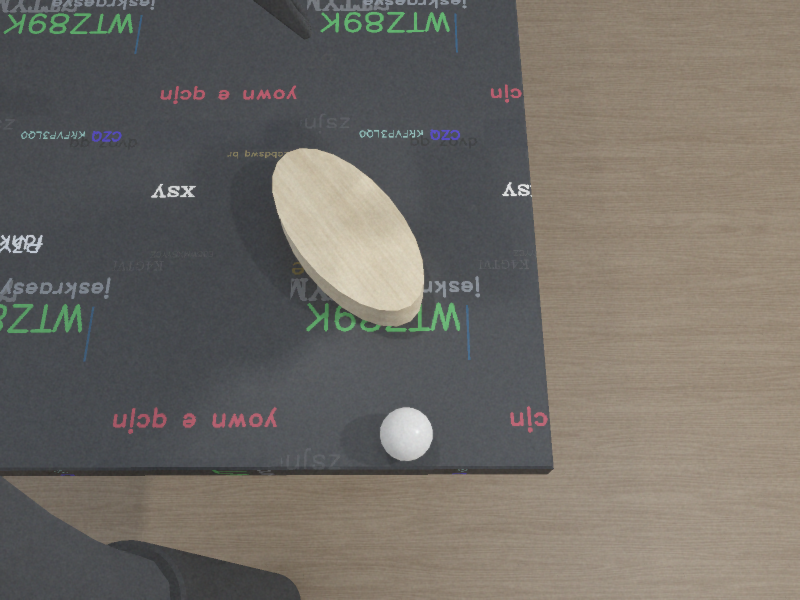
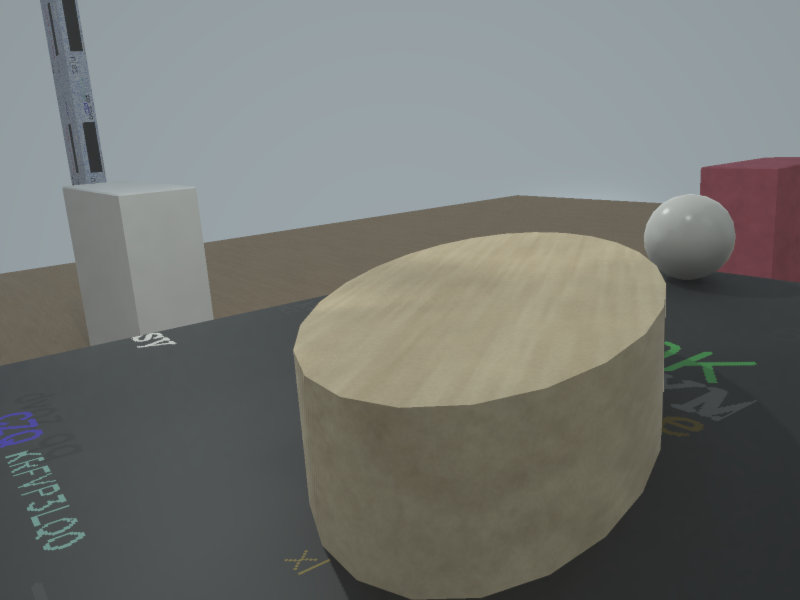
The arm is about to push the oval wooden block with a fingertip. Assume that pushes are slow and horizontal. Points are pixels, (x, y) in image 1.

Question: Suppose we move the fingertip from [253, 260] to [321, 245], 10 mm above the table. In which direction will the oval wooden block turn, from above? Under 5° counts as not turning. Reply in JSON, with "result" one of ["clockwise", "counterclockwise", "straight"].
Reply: {"result": "straight"}
